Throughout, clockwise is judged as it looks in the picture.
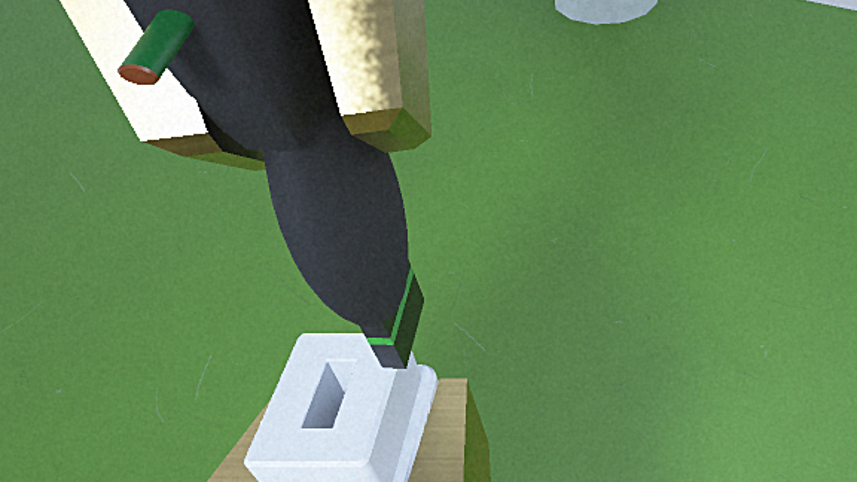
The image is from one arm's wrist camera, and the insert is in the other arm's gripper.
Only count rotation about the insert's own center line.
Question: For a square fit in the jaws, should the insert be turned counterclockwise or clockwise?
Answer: counterclockwise

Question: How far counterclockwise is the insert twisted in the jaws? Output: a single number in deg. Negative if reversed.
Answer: -15

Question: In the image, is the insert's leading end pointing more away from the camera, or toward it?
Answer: away
